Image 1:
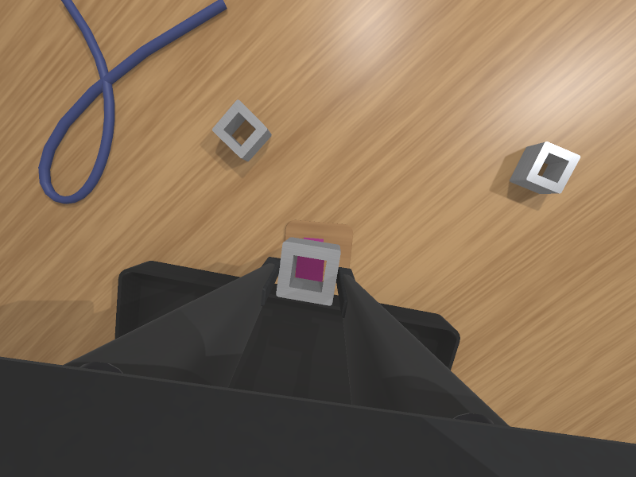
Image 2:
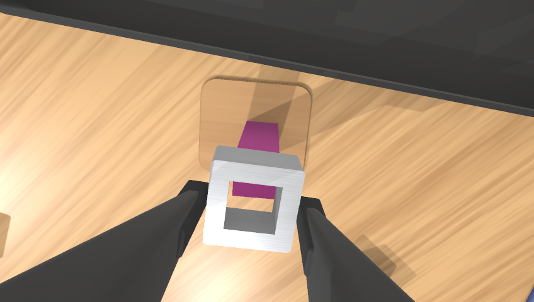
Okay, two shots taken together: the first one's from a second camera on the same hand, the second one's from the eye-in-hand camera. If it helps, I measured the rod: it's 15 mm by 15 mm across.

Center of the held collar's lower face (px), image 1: [311, 265]
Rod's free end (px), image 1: [309, 268]
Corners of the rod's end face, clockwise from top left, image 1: [296, 253], [324, 255], [322, 282], [295, 280]
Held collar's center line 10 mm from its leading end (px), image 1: [308, 271]
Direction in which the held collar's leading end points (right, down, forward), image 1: [0.07, -0.14, 0.99]
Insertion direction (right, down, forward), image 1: [0.01, -0.16, 0.99]
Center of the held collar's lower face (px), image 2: [252, 188]
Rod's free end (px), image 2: [255, 177]
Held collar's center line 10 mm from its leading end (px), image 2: [252, 201]
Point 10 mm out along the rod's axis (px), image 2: [253, 188]
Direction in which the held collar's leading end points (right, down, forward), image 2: [-0.04, -0.29, 0.96]
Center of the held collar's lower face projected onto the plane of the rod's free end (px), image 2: [253, 184]
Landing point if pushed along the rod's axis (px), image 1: [311, 263]
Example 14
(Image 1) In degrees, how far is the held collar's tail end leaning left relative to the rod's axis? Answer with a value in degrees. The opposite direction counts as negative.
4
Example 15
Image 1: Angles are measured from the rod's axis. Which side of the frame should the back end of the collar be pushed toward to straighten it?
Right
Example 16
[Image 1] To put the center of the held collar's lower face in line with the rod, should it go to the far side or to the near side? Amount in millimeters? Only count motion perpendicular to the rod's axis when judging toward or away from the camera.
Far side, 2.6 mm
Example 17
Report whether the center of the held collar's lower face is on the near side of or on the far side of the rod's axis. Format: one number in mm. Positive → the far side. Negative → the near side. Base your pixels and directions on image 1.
-2.6
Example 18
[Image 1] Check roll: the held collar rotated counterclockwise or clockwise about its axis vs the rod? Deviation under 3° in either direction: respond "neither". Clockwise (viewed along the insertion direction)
Clockwise
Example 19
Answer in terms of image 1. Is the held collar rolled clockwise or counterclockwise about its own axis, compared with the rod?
Clockwise
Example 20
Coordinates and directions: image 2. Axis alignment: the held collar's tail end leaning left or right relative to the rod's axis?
Right
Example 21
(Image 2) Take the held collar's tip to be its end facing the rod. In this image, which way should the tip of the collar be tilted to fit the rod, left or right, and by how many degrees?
Right, 4 degrees
